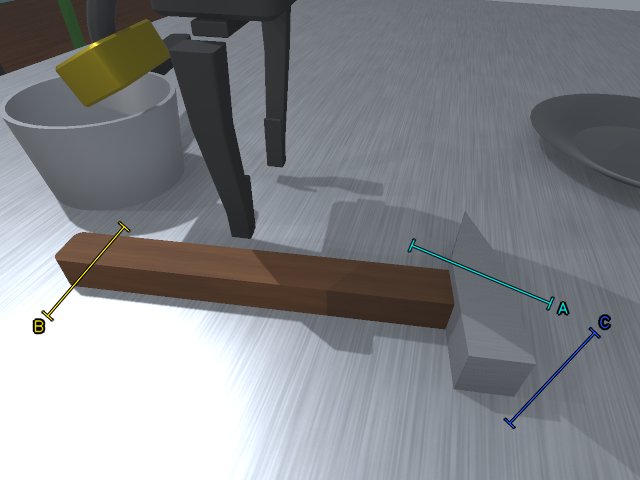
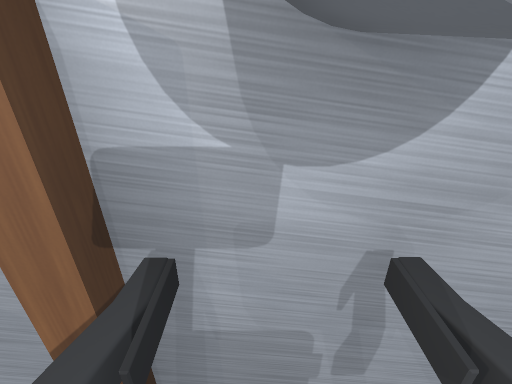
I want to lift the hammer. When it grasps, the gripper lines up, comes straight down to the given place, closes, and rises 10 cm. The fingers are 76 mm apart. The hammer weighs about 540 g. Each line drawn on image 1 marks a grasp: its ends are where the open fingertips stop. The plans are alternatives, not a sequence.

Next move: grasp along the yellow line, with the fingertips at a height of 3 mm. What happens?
A finger hits the pan on the way in.

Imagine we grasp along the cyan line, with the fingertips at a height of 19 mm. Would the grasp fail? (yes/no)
no
